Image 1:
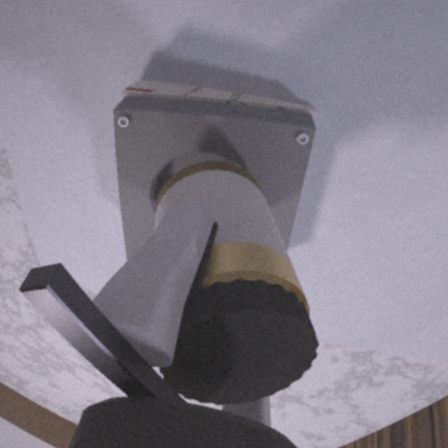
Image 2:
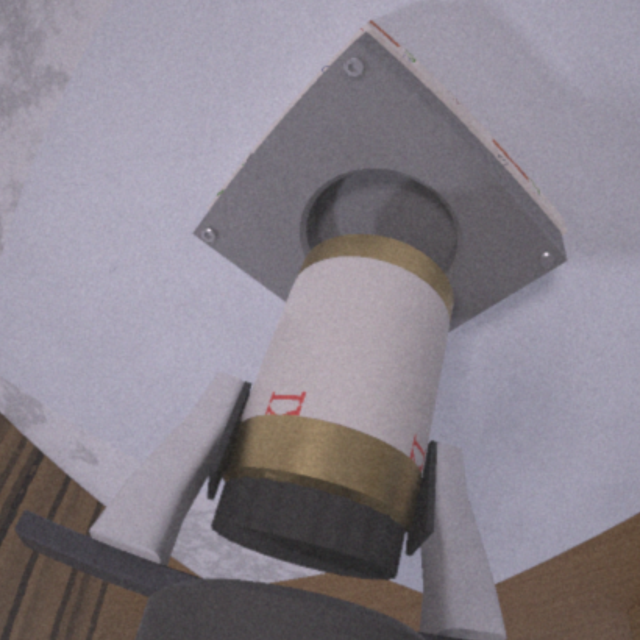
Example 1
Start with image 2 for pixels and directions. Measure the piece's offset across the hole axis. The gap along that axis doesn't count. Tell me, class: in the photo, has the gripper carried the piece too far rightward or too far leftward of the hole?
It has carried it too far rightward.
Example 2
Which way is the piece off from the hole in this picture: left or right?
right
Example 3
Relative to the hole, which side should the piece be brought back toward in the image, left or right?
Left
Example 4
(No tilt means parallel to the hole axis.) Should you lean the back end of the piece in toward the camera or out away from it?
toward
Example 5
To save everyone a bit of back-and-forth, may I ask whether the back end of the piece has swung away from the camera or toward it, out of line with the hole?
Away
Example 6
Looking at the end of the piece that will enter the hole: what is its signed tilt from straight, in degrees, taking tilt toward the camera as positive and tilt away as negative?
11°
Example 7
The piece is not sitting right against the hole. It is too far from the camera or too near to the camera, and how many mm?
Too far from the camera, by 6.9 mm.
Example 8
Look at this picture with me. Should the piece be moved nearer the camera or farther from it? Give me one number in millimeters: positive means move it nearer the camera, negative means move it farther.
+6.9 mm
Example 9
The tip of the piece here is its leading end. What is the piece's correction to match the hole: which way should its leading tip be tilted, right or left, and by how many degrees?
Left, 2 degrees
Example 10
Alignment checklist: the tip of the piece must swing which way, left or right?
left
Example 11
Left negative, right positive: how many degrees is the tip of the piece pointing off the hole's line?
2°
